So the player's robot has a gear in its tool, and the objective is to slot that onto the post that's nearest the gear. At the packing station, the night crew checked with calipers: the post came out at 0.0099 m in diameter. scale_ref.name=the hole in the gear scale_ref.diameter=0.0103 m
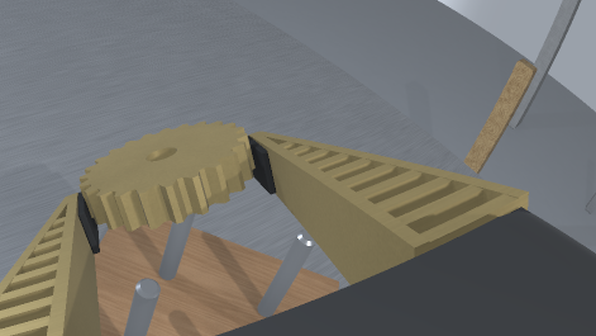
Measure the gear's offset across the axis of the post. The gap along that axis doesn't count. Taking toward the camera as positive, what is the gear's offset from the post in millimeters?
-2.8 mm

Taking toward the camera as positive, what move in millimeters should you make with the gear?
2.8 mm

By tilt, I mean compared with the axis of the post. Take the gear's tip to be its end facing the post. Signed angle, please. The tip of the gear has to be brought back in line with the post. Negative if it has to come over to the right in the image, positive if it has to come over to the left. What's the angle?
29°

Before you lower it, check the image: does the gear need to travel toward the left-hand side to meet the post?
No

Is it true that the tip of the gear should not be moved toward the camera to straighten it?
Yes

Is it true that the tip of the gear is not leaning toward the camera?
No
